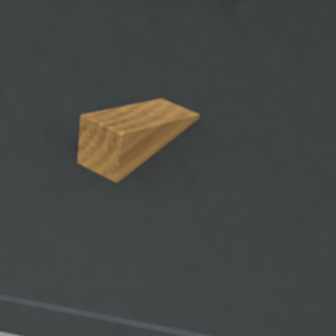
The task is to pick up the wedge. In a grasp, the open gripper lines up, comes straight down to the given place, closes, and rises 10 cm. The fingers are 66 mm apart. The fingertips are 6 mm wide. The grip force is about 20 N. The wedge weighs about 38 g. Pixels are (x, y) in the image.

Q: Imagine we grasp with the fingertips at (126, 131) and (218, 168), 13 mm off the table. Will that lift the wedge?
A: No.
